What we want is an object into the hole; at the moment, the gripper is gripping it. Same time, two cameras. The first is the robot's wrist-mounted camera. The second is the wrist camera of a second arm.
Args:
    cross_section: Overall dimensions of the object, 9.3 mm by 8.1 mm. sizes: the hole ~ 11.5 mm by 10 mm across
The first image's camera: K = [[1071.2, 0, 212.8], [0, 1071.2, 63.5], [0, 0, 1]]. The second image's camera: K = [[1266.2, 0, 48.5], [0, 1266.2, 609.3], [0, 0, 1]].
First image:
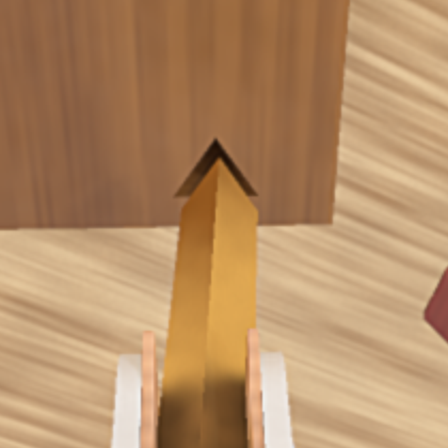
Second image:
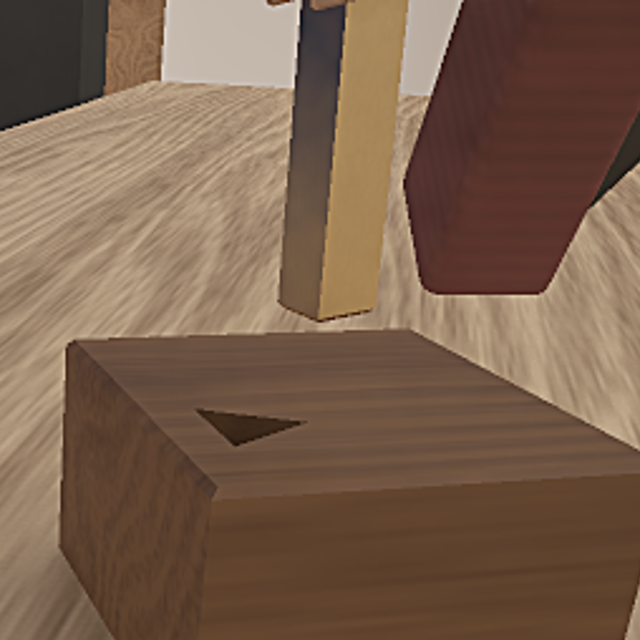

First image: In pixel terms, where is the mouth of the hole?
x=215, y=177

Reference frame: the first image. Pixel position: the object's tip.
x=219, y=190

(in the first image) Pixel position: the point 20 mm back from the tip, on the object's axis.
x=211, y=314

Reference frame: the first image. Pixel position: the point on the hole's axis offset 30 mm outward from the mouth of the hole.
x=221, y=351

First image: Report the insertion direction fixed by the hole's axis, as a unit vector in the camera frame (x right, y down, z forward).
[-0.02, -0.54, 0.84]

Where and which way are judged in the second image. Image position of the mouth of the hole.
x=245, y=425

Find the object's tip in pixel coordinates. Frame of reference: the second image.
x=323, y=314

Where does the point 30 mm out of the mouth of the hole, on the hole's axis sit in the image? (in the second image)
x=280, y=95

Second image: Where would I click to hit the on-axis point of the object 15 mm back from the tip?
x=338, y=146

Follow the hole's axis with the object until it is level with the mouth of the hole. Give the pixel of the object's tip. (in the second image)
x=309, y=423

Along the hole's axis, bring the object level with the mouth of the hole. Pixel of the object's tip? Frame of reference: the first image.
x=217, y=137

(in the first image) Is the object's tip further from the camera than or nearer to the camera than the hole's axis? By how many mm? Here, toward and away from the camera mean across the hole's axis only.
6.6 mm nearer

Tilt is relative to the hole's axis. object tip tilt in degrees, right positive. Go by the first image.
4

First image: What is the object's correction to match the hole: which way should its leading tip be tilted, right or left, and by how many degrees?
Left, 4 degrees

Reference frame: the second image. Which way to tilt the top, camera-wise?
Toward the camera.

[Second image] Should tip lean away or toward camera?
away
